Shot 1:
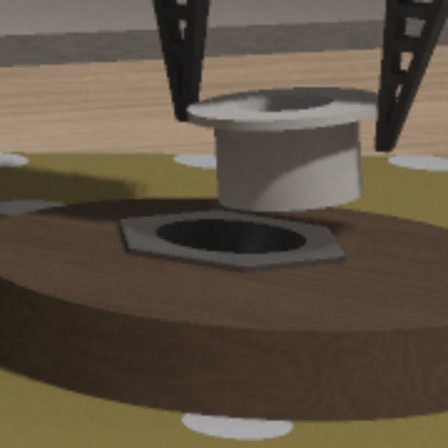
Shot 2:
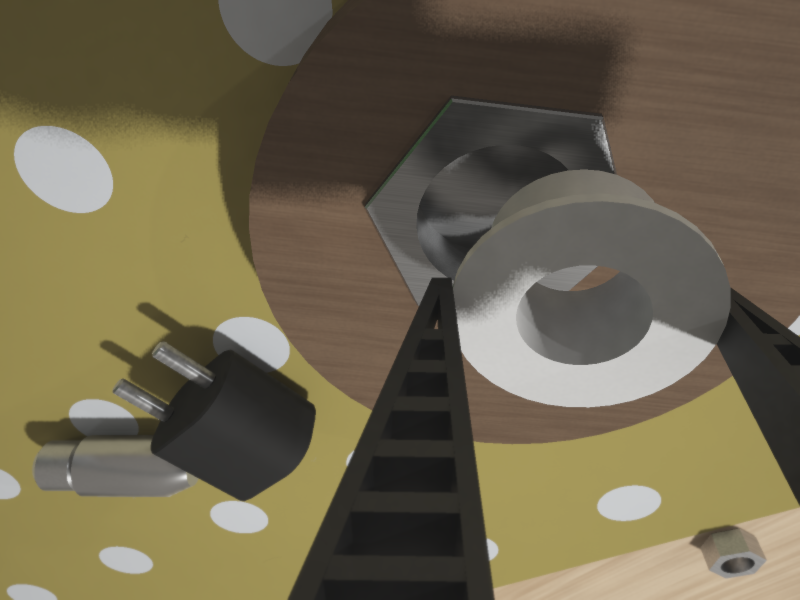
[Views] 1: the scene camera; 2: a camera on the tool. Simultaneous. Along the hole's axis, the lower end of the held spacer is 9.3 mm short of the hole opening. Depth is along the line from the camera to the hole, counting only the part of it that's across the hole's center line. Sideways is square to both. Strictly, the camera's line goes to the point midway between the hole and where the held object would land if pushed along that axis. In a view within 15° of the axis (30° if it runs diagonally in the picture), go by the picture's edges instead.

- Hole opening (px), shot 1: (230, 236)
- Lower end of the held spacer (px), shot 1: (290, 196)
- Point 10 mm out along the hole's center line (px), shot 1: (234, 187)
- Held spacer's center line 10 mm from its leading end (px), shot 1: (287, 147)
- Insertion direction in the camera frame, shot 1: [-0.06, 0.94, 0.34]
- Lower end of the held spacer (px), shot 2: (573, 246)
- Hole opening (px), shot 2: (499, 223)
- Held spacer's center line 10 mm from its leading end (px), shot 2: (578, 282)
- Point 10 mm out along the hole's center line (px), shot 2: (505, 253)
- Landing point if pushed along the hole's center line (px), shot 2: (563, 219)
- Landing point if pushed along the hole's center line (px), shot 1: (287, 242)
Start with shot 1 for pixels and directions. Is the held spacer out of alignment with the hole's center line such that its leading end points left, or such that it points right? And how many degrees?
7 deg right
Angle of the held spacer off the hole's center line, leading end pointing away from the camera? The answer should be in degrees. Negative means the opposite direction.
-1
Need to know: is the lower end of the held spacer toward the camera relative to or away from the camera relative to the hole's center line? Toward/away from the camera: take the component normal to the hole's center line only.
Toward
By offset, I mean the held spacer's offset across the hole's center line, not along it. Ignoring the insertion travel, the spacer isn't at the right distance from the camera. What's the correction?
Move it farther from the camera.
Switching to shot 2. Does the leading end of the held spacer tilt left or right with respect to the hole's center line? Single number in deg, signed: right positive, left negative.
7
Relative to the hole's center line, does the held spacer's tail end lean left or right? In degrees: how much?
7 deg left
